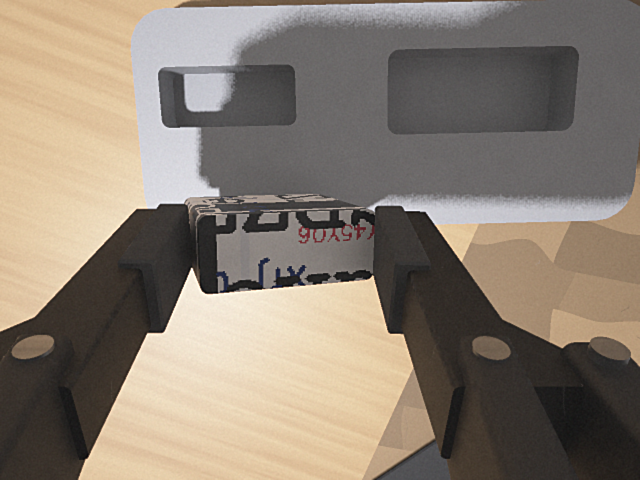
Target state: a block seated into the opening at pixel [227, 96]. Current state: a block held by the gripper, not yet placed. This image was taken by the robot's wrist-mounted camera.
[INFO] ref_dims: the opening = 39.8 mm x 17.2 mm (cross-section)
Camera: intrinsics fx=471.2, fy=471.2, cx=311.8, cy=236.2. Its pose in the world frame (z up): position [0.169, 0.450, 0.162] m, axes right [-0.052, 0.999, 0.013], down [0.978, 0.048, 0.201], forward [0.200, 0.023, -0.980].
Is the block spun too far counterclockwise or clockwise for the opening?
Clockwise
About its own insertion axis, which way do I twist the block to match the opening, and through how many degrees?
Counterclockwise, through 2 degrees.
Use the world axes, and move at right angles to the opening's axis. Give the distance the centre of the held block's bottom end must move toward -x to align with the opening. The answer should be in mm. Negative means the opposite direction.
34.9
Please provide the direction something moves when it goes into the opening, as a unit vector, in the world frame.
[0.00, 0.00, -1.00]
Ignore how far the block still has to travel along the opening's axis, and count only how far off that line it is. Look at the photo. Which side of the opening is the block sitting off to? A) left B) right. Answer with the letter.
B
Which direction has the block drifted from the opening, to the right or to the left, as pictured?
It has drifted to the right.
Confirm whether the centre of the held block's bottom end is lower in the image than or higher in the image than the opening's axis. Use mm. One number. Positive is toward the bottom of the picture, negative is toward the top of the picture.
35.4
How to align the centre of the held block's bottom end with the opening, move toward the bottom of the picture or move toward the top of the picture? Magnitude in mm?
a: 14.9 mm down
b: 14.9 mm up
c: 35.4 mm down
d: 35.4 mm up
d
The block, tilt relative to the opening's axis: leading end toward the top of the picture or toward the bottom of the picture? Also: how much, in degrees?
0°
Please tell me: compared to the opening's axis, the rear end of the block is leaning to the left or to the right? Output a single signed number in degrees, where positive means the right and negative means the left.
19
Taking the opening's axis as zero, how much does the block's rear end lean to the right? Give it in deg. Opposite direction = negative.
19
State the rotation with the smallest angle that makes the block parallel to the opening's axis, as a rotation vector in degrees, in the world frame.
[19, 1, 0]
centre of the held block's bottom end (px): [257, 224]
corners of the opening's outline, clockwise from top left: [157, 67], [294, 64], [296, 125], [162, 128]
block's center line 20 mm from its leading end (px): [276, 238]
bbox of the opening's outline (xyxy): [157, 64, 296, 128]
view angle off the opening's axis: 10°
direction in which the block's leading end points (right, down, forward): [-0.33, -0.19, 0.92]
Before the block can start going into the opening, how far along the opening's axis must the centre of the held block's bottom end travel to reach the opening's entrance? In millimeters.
Hard to tell when looking along the axis: probably 8 to 24 mm. A look from the side would settle it.
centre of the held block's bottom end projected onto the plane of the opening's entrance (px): [262, 215]
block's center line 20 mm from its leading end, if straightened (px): [248, 239]
